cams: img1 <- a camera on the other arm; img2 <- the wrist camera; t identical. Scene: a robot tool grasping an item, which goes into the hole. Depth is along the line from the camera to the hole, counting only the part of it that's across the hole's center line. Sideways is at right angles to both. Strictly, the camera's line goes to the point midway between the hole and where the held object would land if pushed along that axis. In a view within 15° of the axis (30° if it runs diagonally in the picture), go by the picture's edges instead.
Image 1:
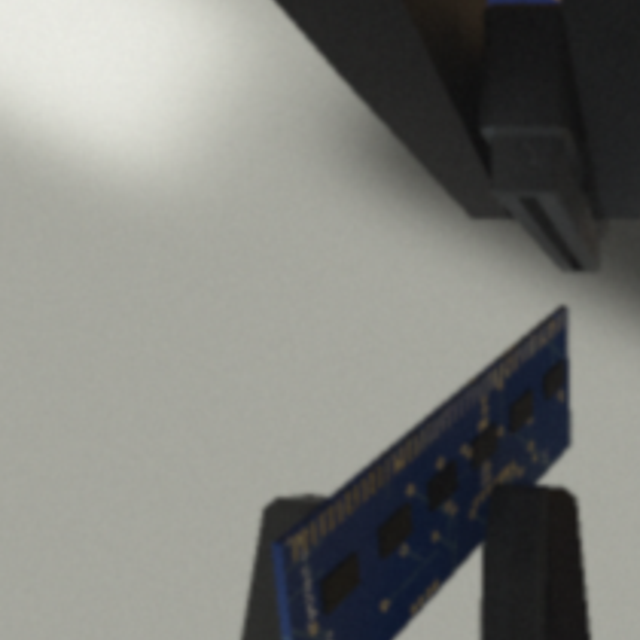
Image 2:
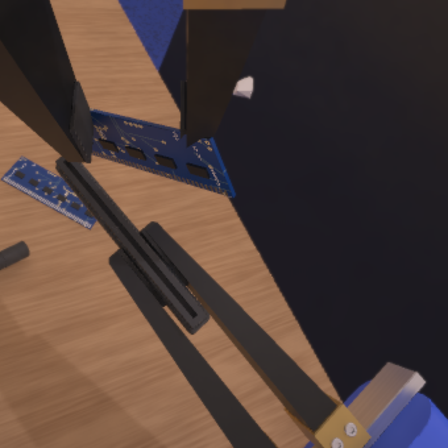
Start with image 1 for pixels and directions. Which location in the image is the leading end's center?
(449, 400)
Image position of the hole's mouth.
(558, 242)
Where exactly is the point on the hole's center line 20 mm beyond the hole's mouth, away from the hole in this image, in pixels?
(556, 368)
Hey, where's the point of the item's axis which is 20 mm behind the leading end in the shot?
(456, 505)
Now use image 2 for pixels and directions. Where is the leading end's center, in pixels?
(138, 167)
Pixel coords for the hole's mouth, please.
(126, 233)
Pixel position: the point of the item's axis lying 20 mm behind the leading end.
(119, 134)
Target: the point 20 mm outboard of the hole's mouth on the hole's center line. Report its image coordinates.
(120, 222)
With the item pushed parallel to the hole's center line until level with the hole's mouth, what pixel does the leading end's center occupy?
(142, 186)
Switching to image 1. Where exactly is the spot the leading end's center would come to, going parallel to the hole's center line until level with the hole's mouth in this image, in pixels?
(454, 251)
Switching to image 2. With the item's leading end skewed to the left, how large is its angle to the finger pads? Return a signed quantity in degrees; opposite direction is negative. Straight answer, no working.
-17.5
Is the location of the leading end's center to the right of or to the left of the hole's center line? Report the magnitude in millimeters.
right, 14 mm
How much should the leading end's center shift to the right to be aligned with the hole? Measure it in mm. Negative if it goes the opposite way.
-14
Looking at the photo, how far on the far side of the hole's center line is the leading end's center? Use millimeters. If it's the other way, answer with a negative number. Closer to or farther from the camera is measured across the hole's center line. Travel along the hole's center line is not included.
17
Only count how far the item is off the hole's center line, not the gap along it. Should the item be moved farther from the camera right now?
No
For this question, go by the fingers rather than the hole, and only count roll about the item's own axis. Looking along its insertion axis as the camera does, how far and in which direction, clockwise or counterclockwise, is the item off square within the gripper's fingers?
It's 31.0° clockwise off square in the fingers.
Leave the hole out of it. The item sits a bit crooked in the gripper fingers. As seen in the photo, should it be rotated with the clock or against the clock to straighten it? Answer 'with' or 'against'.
against
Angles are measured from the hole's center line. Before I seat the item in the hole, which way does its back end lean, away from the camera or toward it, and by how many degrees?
Away from the camera, by 25.1 degrees.
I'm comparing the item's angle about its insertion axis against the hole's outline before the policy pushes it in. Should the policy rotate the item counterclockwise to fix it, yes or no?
No.
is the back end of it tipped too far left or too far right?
left
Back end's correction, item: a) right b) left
a
